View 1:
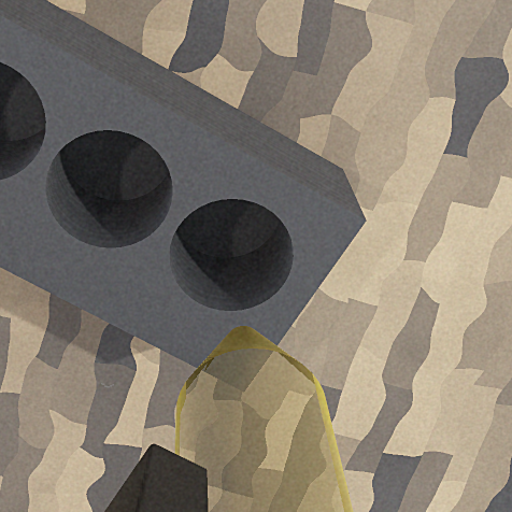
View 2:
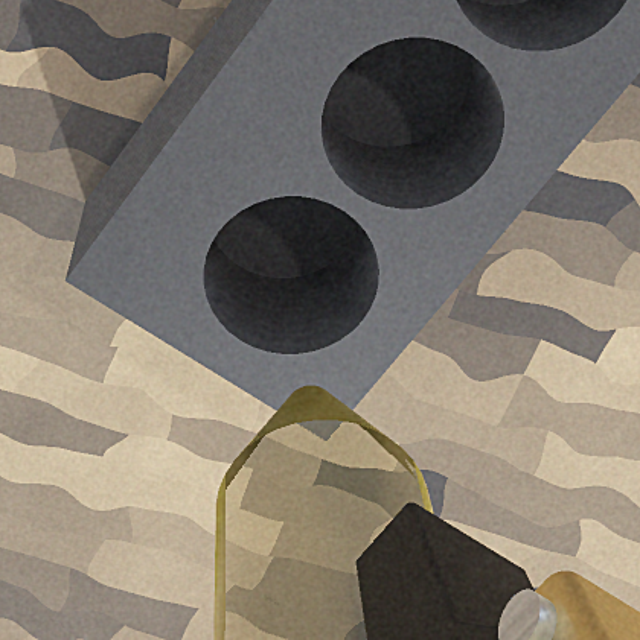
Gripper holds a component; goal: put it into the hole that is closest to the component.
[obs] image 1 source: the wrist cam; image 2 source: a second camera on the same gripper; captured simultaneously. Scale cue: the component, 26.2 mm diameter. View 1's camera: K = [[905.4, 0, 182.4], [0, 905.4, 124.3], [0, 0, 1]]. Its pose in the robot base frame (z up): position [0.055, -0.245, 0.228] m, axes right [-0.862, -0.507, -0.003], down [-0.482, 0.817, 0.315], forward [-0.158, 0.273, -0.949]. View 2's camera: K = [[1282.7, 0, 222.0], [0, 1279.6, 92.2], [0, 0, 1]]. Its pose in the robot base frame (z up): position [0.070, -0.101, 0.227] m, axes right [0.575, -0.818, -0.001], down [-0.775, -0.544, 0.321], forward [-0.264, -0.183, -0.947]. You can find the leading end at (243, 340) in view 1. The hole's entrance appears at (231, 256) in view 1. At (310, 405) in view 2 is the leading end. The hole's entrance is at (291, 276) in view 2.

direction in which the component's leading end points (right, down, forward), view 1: [0.00, -0.32, 0.95]
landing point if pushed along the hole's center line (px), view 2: (295, 279)
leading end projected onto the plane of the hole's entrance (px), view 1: (233, 252)
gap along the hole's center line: 38.3 mm

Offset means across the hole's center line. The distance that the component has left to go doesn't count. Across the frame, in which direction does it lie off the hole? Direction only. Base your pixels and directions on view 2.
right
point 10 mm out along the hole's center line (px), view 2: (294, 305)
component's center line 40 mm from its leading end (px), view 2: (333, 606)
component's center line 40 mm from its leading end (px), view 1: (258, 480)

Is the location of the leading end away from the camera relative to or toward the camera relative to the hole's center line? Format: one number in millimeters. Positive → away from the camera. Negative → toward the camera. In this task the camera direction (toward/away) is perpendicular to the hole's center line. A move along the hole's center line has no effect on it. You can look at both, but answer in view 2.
0.6

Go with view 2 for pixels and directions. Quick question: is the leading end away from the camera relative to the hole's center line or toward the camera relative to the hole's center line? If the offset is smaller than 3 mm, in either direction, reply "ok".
ok

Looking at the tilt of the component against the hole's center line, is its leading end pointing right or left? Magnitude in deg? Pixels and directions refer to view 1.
0°

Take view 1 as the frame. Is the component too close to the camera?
Yes.

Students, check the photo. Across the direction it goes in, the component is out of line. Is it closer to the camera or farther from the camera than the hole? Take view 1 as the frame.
Closer
